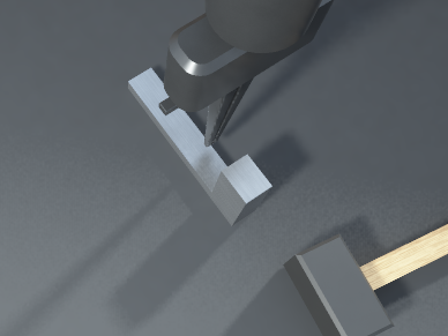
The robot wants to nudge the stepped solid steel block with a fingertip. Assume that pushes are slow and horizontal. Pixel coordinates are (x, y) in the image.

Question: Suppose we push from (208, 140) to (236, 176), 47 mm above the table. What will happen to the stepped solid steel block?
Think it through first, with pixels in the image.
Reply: In the image, it goes mostly down.
The center of mass is at (212, 164). Projected to the push's height, it's at (217, 152).
The push's line passes through the center of mass.
Pushing down, through the center of mass, slides it with almost no turn.
Answer: It slides along with almost no turn.
